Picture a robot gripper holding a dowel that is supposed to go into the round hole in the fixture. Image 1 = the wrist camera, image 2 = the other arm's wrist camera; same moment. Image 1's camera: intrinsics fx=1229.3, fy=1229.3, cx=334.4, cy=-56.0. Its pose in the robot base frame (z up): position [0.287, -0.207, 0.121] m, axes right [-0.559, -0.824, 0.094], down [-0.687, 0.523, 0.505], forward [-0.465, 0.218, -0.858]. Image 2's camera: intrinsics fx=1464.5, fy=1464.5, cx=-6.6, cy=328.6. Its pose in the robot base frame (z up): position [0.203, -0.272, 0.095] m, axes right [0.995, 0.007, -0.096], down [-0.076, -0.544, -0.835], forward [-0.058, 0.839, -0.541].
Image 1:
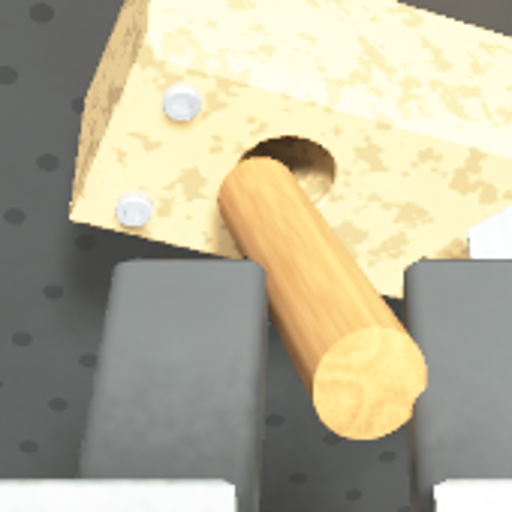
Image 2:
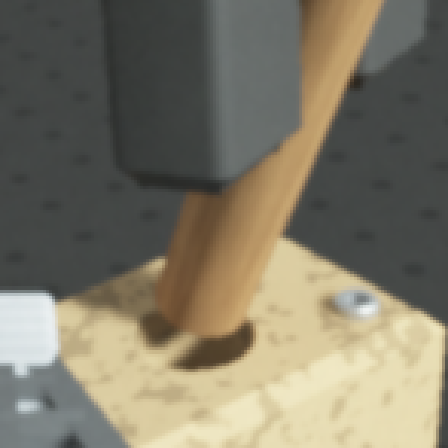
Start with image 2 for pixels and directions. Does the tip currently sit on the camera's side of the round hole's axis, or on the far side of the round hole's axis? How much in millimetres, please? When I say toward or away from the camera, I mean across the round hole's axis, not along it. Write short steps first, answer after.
Image 2: tip at [201, 299], round hole at [193, 335]
Image 1: tip at [258, 197], round hole at [285, 177]
Let g be the gap along the axis, d the offset away from image 2's camera, and s the offset to the right in image 2
s ≈ 0.8 mm
In image 2 it looks 3.2 mm out along the axis: 0.83 g + 0.55 d = 3.2
In image 1 it looks -3.0 mm across the axis (right is positive): -0.9 d - 0.44 s = -3.0
Solving: g = 1.9 mm, d = 2.9 mm
=> 2.9 mm to the far side

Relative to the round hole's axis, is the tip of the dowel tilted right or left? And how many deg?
14° left

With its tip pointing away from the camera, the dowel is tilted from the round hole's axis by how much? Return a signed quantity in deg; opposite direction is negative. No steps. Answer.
20

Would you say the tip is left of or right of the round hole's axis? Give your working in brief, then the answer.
Tip at [201, 299], round hole at [193, 335]
Gap along the axis ≈ 1.9 mm
Pushed straight in, it lands at [201, 316]
Its miss has a component of 8.8 px right
Scale that way ≈ 11.2 px/mm
Offset = 8.8 / 11.2 = 0.8 mm
=> right

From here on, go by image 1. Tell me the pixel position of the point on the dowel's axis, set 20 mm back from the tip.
[303, 271]

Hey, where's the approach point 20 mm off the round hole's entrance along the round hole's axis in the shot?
[298, 324]

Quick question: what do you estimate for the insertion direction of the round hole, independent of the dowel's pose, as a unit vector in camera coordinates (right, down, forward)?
[-0.09, -0.50, 0.86]

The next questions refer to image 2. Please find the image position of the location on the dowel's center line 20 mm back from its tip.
[260, 147]

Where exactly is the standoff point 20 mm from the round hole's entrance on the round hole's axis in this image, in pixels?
[187, 131]

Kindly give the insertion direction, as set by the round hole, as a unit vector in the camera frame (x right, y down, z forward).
[0.10, 0.84, 0.54]

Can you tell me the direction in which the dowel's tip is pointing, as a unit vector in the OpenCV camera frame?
[-0.12, 0.59, 0.80]

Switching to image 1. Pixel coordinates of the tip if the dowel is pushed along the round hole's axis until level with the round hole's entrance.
[257, 185]

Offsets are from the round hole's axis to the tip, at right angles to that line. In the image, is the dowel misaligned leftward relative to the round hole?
Yes

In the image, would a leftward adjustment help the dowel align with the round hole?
No
